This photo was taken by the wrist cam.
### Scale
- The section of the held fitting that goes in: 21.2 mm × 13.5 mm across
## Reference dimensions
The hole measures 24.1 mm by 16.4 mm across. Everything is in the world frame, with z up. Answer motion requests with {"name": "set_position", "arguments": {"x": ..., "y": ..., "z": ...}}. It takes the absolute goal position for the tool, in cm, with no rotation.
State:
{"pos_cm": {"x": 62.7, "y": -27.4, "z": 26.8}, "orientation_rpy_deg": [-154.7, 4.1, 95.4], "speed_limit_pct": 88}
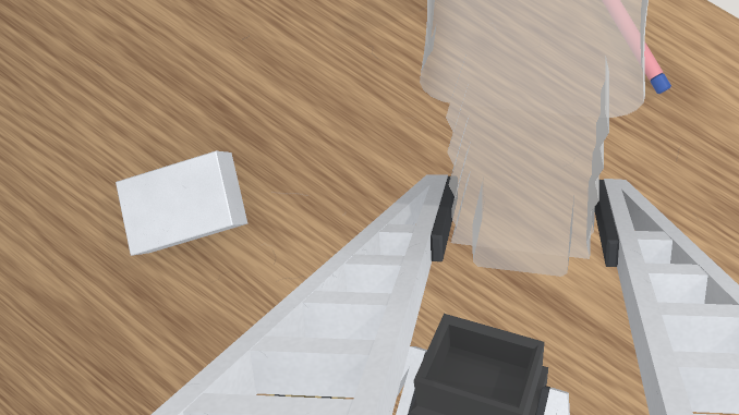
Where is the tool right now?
{"x": 62.7, "y": -27.4, "z": 26.8}
